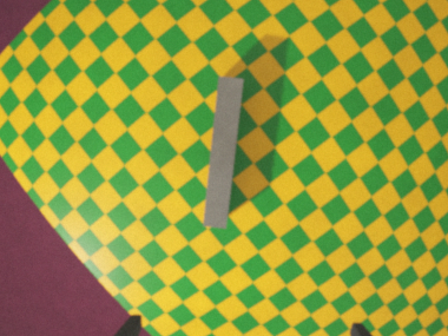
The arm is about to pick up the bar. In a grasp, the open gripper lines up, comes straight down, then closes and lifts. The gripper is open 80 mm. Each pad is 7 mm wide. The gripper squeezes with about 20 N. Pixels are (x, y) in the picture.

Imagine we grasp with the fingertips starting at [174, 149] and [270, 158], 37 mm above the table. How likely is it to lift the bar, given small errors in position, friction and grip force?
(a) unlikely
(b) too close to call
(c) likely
a
